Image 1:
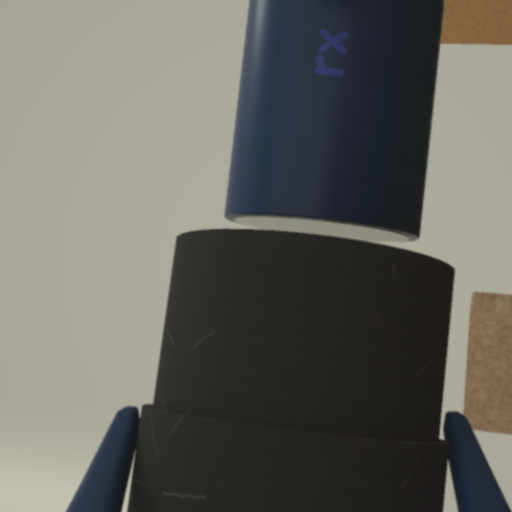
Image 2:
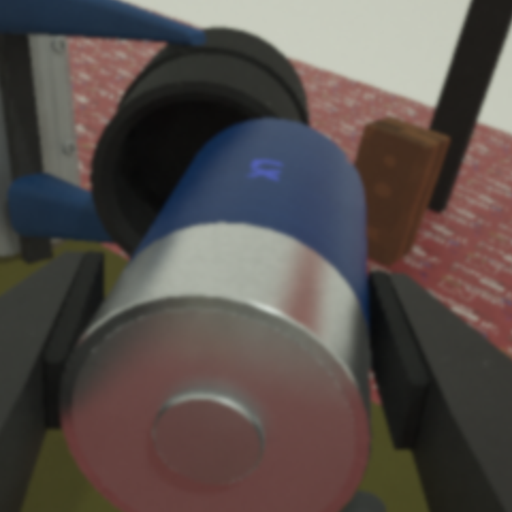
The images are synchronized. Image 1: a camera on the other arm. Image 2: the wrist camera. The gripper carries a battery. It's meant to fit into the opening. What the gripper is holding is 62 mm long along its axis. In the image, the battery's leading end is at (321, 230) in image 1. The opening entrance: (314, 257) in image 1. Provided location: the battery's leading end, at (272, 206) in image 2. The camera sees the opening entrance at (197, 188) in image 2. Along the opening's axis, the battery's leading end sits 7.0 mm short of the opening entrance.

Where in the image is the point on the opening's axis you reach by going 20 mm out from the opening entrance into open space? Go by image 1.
(329, 130)

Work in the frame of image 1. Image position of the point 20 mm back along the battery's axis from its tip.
(334, 113)

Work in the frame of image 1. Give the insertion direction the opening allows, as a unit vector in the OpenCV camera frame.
[-0.12, 0.98, -0.14]

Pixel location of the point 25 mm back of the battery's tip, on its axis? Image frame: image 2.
(254, 270)

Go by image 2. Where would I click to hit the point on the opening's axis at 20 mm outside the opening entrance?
(183, 233)

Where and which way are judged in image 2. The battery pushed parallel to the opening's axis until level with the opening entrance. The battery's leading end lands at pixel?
(273, 191)

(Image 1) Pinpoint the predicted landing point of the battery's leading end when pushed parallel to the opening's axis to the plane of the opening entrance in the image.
(316, 270)

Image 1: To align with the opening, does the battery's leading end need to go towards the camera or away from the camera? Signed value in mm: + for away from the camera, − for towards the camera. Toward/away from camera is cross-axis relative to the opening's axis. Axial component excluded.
-14.5

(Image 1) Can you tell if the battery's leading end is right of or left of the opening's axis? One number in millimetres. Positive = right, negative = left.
0.5

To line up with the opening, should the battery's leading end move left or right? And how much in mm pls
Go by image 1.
0.5 mm left

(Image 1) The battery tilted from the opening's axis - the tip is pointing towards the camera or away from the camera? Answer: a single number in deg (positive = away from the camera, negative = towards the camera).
5

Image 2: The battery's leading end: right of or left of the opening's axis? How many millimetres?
14.3 mm right

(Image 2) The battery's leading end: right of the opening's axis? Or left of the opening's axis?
Right
